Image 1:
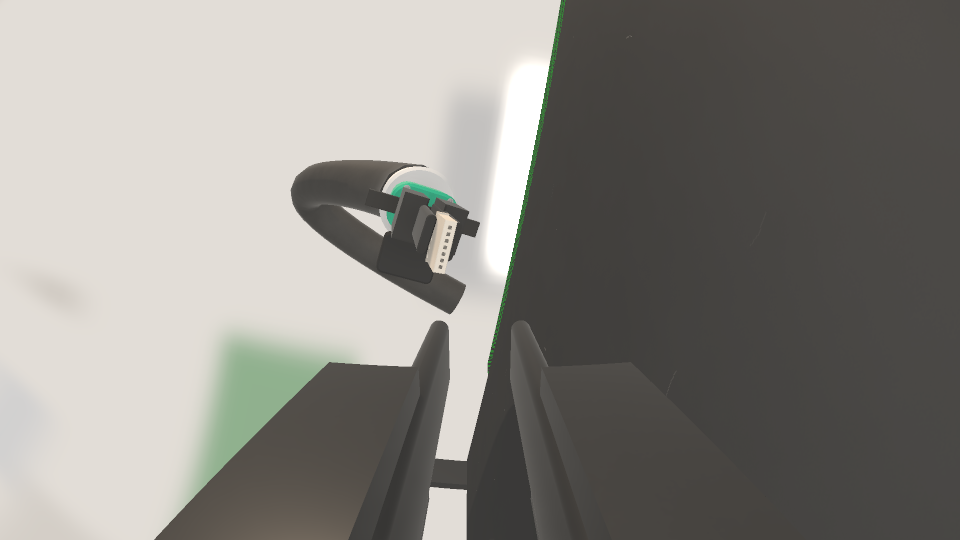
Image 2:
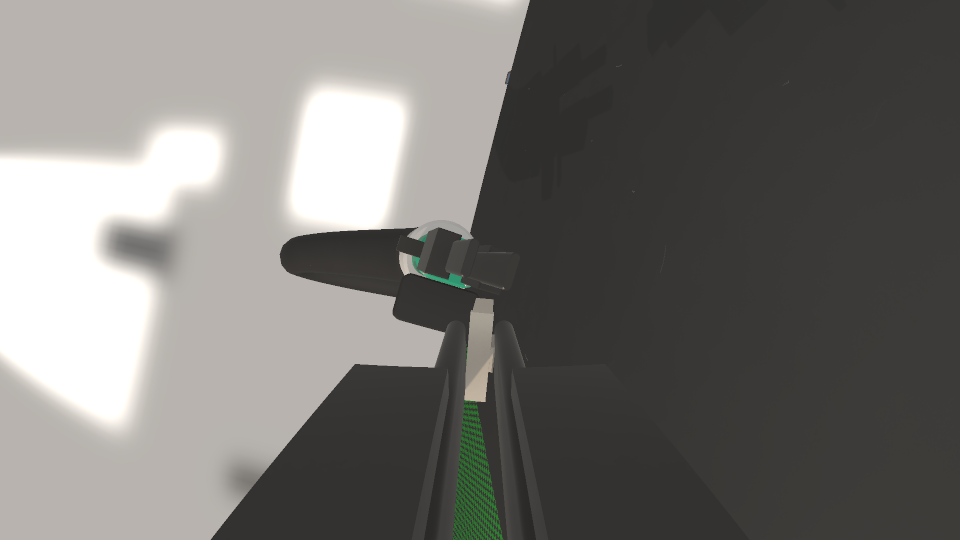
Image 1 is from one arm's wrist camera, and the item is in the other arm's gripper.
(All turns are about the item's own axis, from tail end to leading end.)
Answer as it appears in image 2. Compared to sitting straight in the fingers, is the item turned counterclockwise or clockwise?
Clockwise
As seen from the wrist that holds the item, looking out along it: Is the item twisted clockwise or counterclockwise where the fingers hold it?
Clockwise
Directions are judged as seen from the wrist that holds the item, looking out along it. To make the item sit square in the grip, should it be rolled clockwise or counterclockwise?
Counterclockwise
